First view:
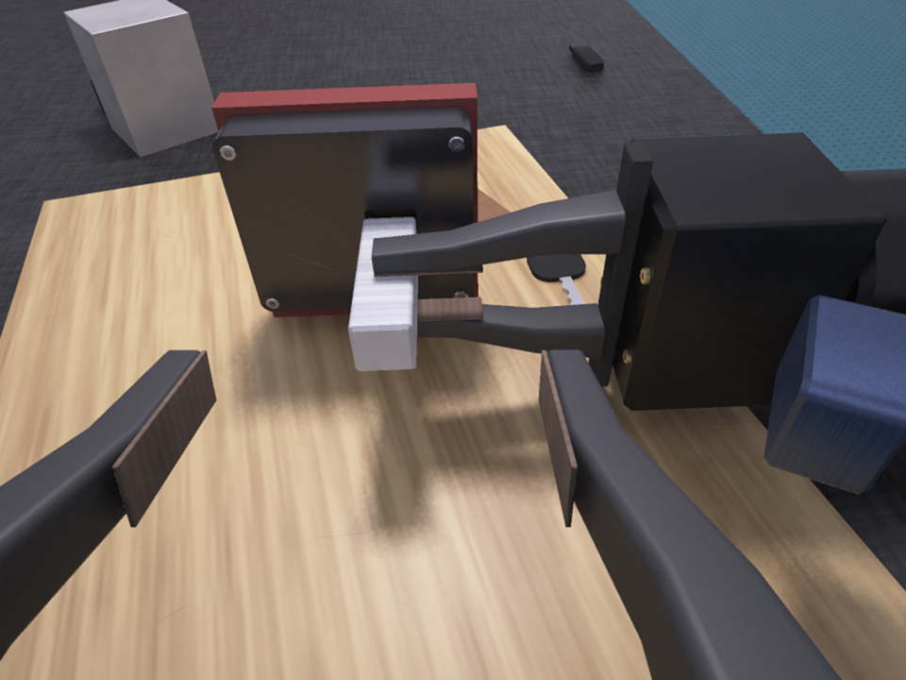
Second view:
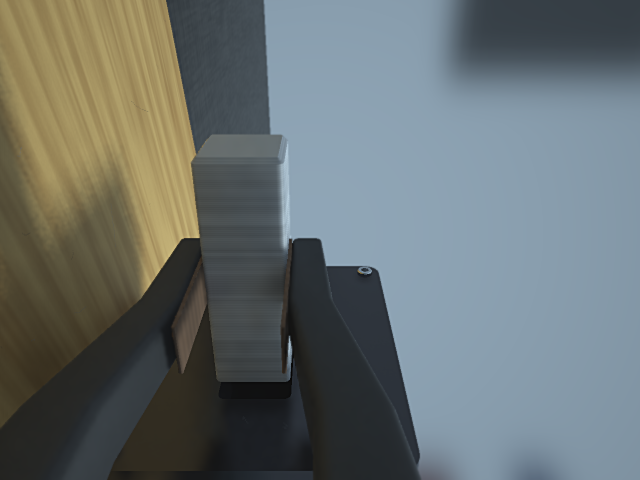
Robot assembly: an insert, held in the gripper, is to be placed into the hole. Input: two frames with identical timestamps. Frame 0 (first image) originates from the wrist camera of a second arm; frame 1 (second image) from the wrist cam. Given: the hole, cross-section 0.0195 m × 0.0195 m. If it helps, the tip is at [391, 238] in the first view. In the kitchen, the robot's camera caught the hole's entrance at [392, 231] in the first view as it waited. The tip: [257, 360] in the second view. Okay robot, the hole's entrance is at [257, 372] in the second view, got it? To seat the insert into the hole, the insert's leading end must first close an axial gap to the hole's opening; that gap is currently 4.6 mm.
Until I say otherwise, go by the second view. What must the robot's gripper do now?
It's lined up and straight, so slide it straight in.
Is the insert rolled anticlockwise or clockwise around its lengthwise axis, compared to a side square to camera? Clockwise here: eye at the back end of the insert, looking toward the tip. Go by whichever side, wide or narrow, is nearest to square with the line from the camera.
clockwise
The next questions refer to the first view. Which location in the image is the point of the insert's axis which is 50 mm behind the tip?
[384, 326]
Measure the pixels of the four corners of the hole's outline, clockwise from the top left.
[363, 210], [416, 208], [419, 251], [370, 253]
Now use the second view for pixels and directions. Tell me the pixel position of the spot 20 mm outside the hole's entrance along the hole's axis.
[253, 314]
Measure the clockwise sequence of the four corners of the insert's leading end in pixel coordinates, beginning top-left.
[231, 340], [288, 340], [285, 382], [221, 382]
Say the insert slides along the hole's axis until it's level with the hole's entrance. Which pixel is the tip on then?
[257, 372]
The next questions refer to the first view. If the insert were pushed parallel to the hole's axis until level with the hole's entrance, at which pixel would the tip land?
[392, 231]
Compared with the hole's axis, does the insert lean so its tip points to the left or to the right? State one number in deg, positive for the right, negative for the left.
0
